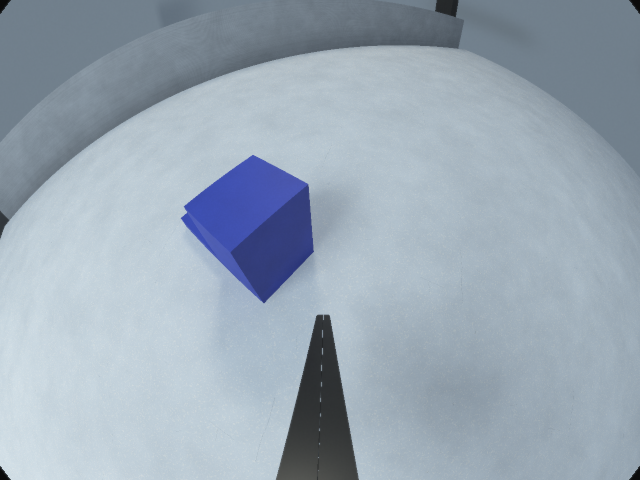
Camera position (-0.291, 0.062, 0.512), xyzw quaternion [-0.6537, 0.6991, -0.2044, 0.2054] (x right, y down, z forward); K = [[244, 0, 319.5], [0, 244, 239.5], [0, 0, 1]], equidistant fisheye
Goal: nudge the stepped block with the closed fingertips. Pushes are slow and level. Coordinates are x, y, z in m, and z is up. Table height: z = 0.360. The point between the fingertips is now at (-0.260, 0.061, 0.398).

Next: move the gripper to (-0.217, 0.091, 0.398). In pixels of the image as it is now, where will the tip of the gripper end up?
(265, 245)

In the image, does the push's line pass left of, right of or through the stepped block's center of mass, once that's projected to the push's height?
Through it

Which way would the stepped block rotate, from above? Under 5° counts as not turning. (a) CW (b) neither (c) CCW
b
